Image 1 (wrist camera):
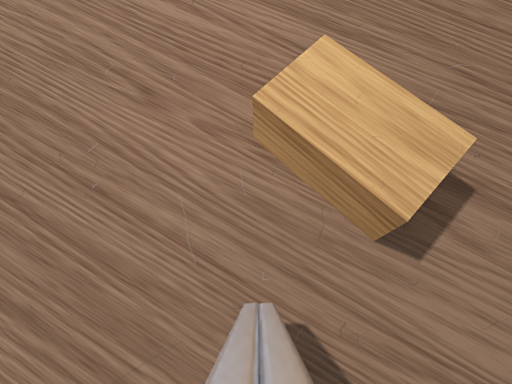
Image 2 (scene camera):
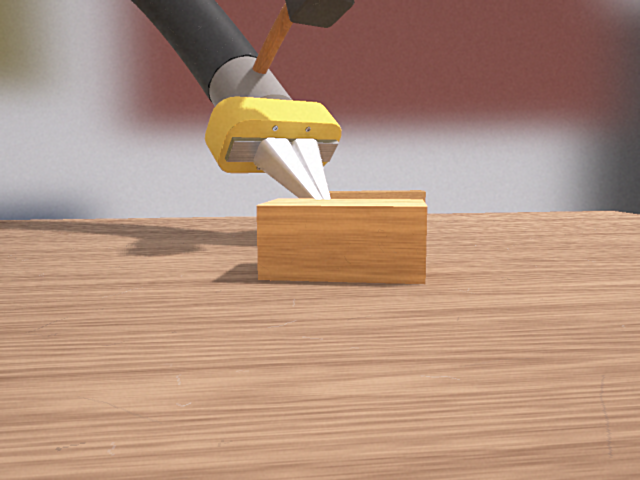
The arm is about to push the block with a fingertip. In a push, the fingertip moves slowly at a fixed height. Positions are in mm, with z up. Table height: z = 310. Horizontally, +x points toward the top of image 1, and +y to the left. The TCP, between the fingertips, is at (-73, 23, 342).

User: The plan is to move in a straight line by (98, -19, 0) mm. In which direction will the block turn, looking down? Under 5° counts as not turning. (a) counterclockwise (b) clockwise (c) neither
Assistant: b

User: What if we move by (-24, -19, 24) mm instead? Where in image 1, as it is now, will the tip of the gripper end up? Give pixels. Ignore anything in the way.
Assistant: (312, 382)

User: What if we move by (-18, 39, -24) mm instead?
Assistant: (181, 346)

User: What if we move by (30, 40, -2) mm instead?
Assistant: (177, 243)

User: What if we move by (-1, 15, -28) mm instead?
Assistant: (231, 310)
